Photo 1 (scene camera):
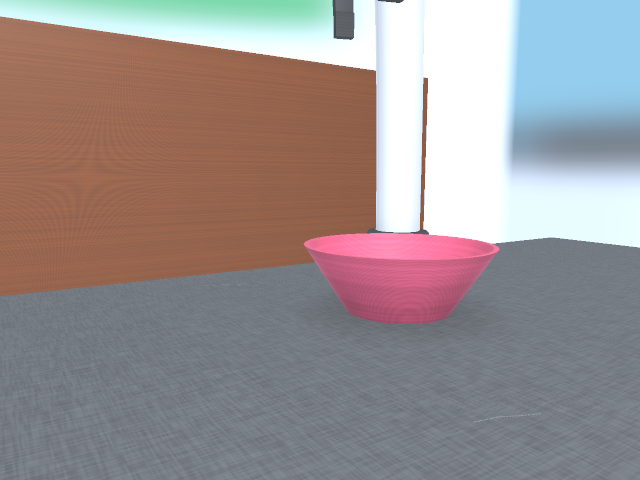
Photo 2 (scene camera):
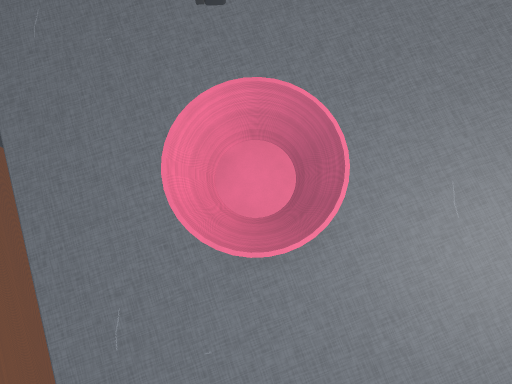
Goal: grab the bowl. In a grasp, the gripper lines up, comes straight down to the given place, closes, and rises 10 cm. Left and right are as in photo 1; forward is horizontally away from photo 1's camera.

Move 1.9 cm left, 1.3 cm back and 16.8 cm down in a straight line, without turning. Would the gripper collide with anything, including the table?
No
